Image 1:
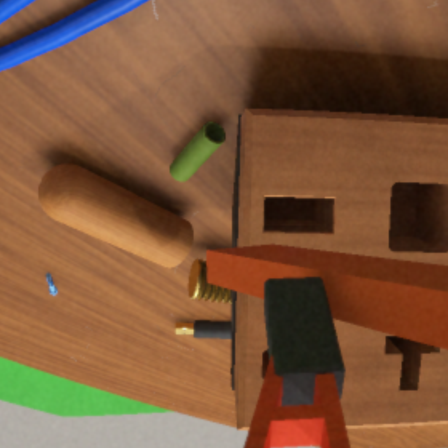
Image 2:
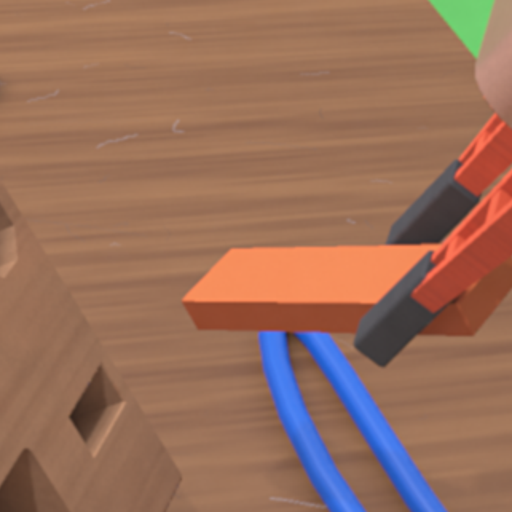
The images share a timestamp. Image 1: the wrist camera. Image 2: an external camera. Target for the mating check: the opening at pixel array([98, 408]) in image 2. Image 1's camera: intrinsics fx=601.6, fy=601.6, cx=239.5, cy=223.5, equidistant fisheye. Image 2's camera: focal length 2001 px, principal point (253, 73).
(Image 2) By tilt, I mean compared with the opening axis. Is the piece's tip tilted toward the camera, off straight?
No.
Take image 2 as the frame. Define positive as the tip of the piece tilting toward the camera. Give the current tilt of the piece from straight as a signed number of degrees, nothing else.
-22
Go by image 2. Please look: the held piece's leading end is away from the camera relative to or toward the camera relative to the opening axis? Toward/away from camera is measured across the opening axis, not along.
Away
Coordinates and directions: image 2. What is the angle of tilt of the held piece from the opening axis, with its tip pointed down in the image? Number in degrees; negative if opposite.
-14
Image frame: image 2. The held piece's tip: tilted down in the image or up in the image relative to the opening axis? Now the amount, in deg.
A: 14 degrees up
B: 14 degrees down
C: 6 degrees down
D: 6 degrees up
A
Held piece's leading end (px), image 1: (240, 262)
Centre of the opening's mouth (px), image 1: (299, 214)
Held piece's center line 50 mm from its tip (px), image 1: (387, 291)
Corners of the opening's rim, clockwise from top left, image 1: (264, 196), (334, 198), (333, 232), (263, 231)
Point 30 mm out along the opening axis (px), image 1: (317, 227)
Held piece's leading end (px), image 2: (213, 288)
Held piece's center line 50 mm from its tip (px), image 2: (396, 289)
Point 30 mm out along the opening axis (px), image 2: (223, 365)
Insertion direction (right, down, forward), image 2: [-0.84, 0.35, 0.42]
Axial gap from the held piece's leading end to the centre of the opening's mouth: 0.0271 m
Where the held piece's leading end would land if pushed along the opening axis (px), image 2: (103, 329)
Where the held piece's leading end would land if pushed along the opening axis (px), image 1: (236, 245)
